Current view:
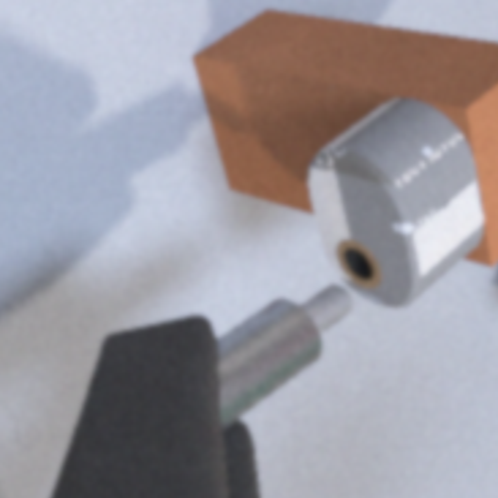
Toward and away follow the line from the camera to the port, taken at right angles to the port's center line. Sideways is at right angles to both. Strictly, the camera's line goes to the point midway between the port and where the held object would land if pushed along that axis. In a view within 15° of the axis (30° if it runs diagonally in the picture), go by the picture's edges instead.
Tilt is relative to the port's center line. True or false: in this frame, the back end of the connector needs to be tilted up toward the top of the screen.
False
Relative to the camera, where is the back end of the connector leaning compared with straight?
Toward the camera
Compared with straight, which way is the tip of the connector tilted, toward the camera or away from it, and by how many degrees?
Away from the camera, 3.5°
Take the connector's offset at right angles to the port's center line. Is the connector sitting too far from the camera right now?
Yes
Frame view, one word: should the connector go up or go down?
up
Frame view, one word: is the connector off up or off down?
down
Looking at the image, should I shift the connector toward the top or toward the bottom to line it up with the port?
Shift it toward the top of the image.
